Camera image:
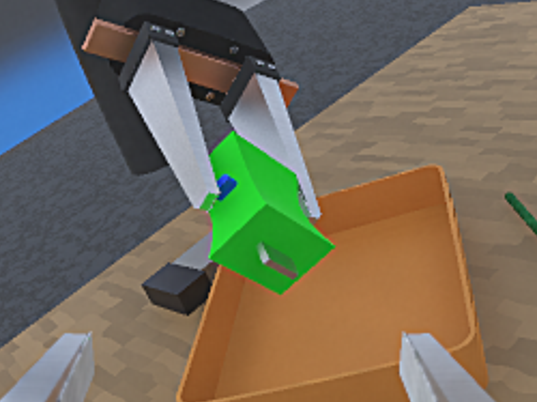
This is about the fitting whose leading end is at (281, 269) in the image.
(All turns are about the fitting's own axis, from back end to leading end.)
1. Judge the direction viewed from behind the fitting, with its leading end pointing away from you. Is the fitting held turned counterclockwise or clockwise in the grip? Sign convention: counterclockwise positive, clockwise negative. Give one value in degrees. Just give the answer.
17.2
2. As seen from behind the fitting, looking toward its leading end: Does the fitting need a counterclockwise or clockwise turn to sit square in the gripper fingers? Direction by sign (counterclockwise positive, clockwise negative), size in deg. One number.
-17.2
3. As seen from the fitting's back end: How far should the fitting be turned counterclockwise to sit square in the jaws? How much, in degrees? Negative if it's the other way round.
-17.2
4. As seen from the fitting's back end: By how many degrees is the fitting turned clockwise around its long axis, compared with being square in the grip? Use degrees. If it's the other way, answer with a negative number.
-17.2
